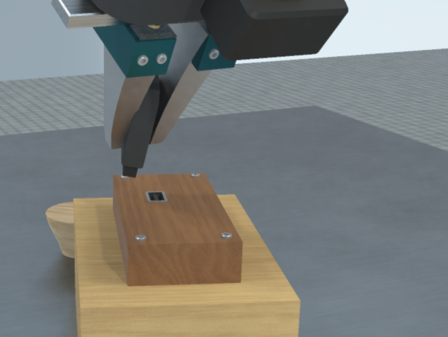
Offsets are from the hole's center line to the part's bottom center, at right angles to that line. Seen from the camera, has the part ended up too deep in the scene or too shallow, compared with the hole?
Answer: Too shallow

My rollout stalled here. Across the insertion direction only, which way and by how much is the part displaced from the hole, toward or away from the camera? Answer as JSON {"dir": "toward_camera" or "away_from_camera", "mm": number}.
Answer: {"dir": "toward_camera", "mm": 3.0}

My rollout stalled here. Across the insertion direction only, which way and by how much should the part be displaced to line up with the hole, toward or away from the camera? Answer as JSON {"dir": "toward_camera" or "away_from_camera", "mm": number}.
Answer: {"dir": "away_from_camera", "mm": 3.0}

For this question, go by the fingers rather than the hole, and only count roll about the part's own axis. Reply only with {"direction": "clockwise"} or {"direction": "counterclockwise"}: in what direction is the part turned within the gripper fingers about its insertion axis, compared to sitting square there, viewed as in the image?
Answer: {"direction": "clockwise"}

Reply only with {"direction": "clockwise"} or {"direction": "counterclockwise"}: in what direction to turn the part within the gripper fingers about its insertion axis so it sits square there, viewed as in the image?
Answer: {"direction": "counterclockwise"}

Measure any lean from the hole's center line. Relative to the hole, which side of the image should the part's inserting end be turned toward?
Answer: Right

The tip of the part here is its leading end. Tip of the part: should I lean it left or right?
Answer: Right.

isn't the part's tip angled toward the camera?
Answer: no

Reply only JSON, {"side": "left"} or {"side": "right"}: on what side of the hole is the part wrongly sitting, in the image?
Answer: {"side": "left"}

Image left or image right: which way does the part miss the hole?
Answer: Image left

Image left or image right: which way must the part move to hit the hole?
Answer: Image right
